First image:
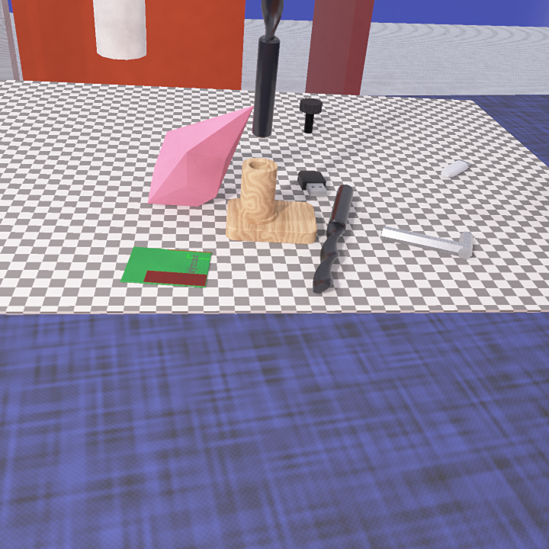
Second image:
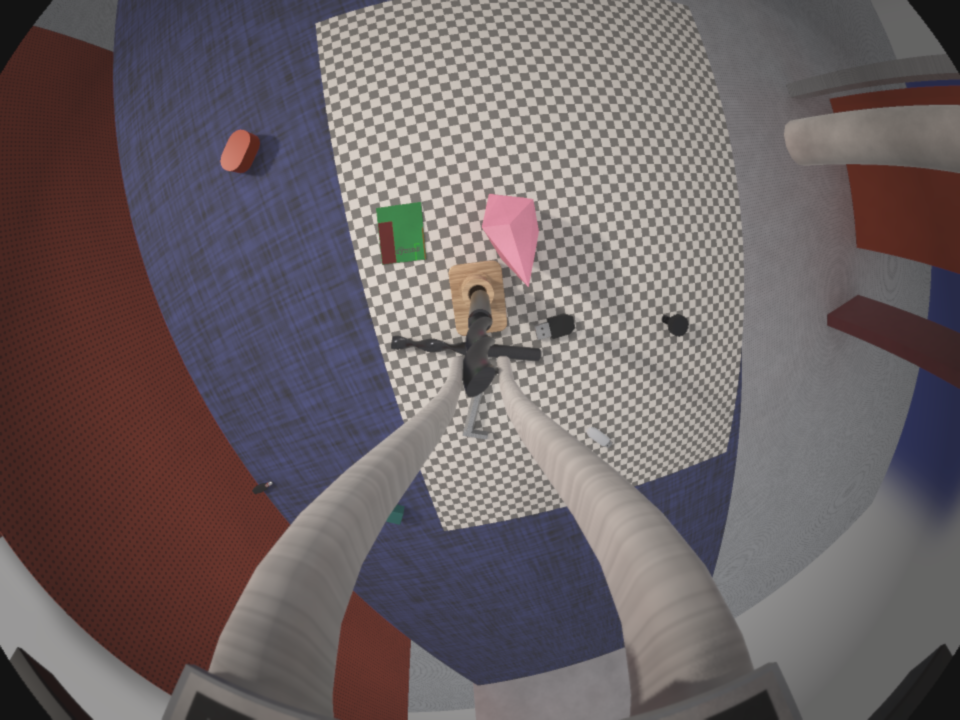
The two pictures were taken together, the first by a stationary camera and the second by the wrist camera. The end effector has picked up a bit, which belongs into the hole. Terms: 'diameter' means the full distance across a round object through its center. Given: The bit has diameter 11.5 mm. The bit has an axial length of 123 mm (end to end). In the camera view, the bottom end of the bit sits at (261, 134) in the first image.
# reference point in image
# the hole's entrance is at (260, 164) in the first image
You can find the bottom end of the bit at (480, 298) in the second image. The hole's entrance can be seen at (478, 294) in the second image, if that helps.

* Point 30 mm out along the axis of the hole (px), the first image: (263, 116)
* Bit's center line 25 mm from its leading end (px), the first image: (265, 92)
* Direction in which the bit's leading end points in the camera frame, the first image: [-0.09, 0.79, 0.61]
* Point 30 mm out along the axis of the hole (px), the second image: (481, 302)
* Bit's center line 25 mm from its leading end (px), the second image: (480, 307)
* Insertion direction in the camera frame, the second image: [-0.07, -0.34, 0.94]
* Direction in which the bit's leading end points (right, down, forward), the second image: [0.00, -0.36, 0.93]
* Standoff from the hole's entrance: 19.1 mm
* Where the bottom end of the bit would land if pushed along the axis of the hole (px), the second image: (478, 294)
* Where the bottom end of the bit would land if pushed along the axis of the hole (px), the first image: (259, 164)
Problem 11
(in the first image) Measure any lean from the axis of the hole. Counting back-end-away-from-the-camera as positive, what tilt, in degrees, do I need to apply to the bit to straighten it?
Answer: 4 degrees
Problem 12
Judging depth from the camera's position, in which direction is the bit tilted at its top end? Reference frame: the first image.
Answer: Toward the camera's position
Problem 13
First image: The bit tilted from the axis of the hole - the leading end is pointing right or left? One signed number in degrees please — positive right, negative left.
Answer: -1
